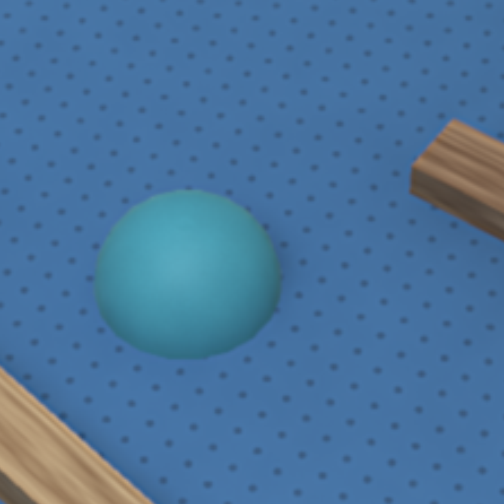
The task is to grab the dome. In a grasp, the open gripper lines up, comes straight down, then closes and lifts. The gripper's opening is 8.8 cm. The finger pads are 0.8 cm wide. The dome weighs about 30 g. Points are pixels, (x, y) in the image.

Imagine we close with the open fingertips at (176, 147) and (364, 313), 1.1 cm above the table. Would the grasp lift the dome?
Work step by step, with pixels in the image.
Way in: clear.
The fingers overlap it by 0.6 cm from their tips.
They only catch its edge, so the first finger pushes it aside.
Answer: No
